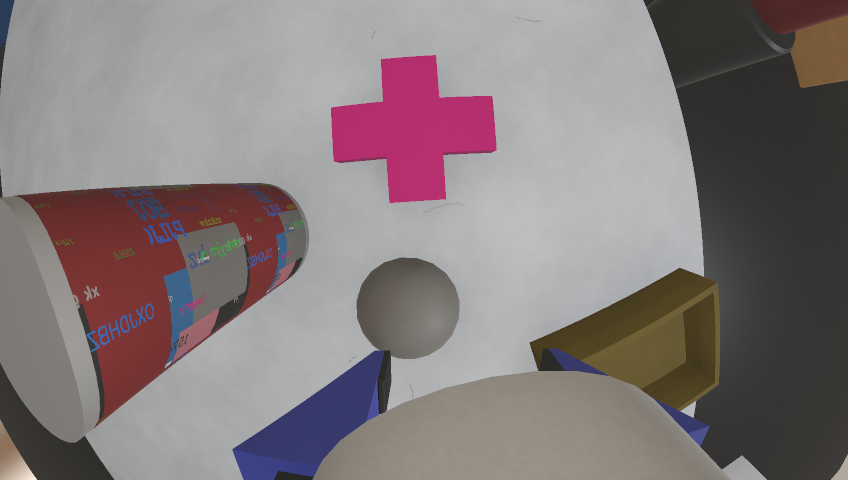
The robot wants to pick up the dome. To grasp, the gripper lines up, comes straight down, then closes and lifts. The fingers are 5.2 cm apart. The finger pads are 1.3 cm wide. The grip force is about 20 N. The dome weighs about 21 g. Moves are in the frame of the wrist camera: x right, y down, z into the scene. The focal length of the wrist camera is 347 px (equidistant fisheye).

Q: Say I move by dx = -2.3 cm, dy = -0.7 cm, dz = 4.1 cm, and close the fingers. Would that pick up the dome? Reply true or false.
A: false
